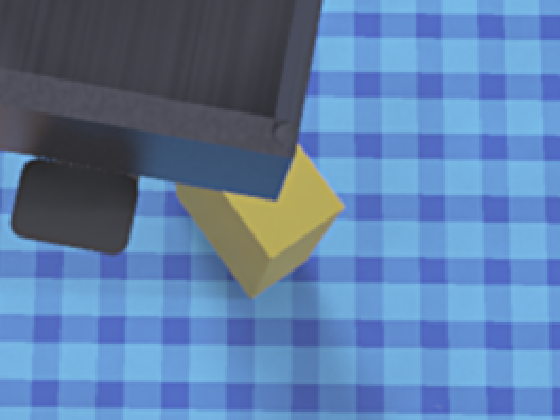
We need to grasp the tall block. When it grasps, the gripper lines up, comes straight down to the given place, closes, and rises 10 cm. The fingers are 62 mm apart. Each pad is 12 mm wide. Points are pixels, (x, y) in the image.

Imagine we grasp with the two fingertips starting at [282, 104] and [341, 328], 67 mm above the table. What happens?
A finger catches its edge, and pushes it aside.
